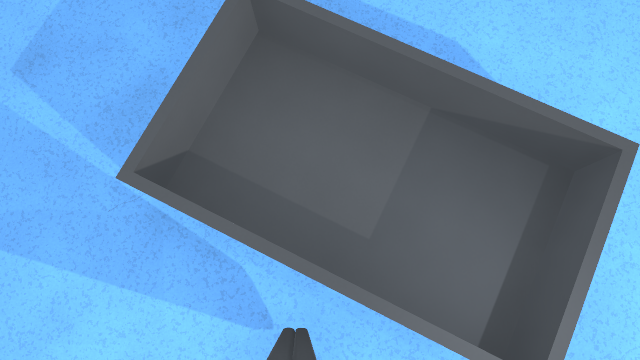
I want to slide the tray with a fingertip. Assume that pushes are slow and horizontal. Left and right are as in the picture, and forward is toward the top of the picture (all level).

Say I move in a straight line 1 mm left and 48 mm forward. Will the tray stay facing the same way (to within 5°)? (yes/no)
no

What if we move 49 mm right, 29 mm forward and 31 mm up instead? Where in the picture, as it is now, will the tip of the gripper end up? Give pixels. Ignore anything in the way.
(475, 243)

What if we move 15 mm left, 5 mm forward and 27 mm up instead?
(233, 336)

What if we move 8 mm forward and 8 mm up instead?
(293, 317)
